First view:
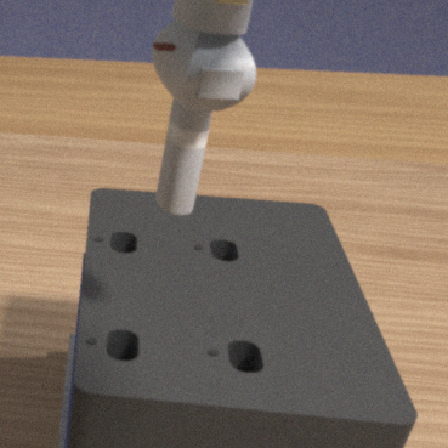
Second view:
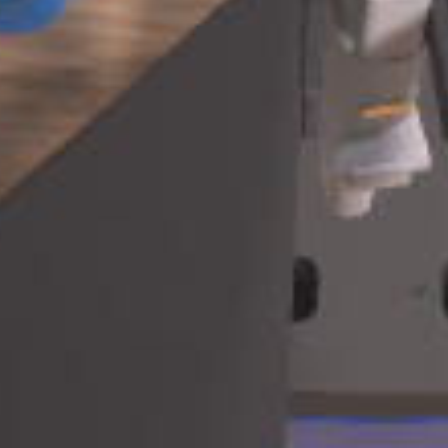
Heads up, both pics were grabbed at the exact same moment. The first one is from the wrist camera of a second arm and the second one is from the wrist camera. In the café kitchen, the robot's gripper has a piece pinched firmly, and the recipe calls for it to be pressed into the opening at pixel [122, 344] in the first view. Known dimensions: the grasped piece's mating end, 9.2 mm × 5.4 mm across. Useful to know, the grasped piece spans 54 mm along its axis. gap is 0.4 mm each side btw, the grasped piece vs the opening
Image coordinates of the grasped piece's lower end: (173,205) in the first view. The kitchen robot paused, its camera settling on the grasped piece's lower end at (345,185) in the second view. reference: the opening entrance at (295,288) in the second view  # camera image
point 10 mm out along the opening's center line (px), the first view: (128,301)
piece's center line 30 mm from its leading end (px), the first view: (207,26)
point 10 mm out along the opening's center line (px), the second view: (295,267)
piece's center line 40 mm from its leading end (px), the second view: (370,12)
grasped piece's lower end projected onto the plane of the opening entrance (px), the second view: (339,252)
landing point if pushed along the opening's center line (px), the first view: (152,330)
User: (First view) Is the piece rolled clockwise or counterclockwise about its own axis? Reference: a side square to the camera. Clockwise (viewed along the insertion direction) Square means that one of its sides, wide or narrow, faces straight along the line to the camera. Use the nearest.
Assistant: counterclockwise
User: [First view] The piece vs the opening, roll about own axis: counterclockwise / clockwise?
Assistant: counterclockwise
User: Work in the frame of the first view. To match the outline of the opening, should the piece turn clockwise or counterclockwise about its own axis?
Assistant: clockwise
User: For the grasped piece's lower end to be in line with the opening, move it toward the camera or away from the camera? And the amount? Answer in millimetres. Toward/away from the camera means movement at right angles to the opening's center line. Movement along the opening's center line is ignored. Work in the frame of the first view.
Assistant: toward, 6.2 mm
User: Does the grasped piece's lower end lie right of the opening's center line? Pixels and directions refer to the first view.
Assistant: yes
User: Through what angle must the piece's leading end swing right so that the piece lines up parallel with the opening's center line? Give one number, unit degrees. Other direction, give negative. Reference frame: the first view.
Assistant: +1
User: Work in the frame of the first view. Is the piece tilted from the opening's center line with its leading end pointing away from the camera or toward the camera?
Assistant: toward
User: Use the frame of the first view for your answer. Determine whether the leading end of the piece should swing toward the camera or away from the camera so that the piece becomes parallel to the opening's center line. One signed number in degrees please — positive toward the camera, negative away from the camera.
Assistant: -5
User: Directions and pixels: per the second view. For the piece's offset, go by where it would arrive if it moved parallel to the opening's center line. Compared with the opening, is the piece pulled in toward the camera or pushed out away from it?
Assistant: Pushed out
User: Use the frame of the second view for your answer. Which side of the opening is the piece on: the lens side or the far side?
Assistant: the far side
